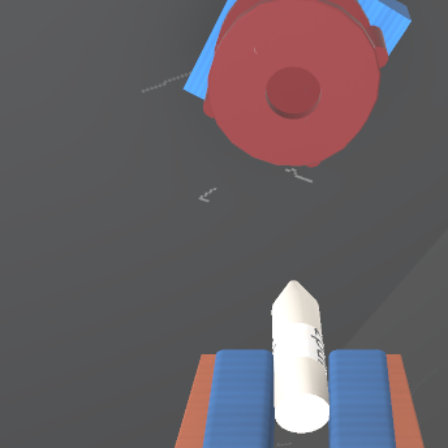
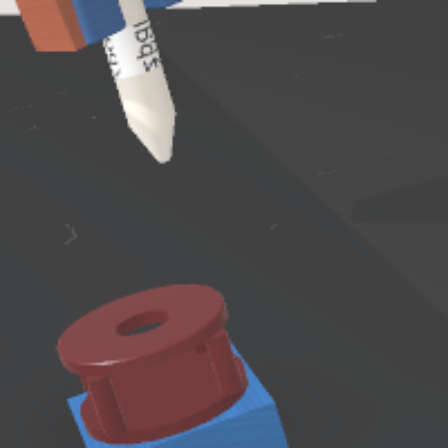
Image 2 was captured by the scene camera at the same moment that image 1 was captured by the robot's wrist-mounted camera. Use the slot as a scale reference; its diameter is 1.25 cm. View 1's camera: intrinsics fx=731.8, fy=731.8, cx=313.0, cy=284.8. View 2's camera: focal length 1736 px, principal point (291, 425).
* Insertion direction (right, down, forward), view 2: [0.26, 0.87, 0.41]
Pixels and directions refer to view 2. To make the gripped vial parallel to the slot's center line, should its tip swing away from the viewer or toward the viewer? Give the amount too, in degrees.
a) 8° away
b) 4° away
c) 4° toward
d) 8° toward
b
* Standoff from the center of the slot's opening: 37 mm
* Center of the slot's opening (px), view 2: (142, 322)
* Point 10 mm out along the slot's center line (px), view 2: (128, 280)
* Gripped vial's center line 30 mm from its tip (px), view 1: (300, 388)
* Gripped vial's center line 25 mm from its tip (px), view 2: (127, 35)
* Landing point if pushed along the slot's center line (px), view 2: (218, 332)
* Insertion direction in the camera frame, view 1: [-0.02, -0.63, 0.78]
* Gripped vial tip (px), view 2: (164, 160)
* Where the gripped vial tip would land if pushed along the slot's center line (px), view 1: (294, 189)
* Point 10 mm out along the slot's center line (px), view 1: (292, 113)
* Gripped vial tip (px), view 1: (293, 285)
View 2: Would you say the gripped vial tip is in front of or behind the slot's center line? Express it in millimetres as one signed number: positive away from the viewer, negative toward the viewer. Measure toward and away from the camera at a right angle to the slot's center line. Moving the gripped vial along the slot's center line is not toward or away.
-20
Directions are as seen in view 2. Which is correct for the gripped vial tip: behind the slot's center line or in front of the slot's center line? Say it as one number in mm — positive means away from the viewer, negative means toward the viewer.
-20
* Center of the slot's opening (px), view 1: (293, 93)
